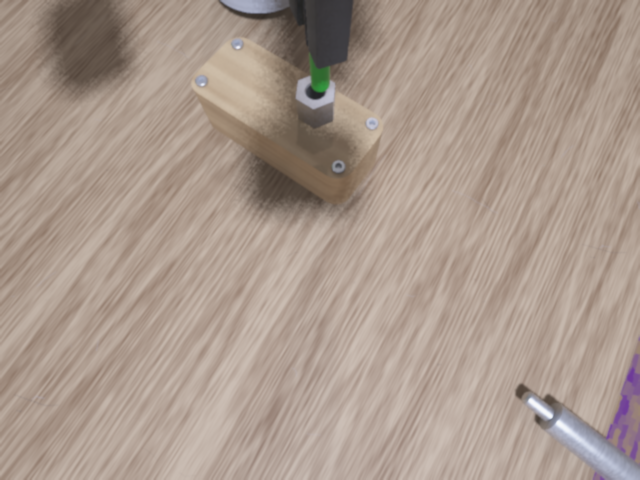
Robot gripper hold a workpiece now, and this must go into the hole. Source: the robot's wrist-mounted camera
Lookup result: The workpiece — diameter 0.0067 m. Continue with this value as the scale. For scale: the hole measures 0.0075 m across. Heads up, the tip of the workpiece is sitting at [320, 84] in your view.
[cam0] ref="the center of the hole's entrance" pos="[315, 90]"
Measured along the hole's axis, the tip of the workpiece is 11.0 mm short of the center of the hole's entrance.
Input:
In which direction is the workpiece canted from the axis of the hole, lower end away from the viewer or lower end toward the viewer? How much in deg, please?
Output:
1° away
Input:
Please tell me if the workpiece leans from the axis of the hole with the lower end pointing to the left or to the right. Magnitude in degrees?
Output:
0°
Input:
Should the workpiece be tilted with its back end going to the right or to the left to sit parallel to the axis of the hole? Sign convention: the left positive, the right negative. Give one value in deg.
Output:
0
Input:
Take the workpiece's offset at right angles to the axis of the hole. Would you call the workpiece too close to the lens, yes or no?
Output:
Yes
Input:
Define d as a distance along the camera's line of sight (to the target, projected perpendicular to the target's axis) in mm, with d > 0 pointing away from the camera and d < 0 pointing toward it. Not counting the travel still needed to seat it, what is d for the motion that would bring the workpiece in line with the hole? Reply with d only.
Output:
5.9
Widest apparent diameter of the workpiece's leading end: 19 px
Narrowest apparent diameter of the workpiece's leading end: 16 px
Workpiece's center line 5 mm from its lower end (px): [320, 74]
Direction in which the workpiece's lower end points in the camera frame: [0.00, 0.30, 0.96]
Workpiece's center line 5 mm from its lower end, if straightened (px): [320, 74]
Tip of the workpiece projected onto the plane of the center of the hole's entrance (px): [321, 103]
